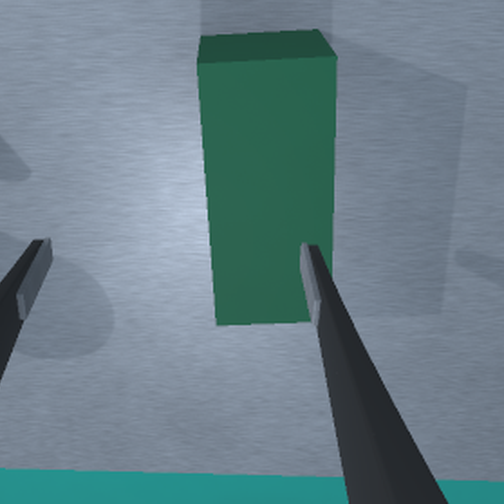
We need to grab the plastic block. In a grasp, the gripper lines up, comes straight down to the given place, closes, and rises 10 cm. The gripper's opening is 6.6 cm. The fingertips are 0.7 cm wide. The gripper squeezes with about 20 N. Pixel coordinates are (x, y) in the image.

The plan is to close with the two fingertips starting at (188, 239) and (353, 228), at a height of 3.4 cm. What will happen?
It's held firmly, and lifts cleanly.
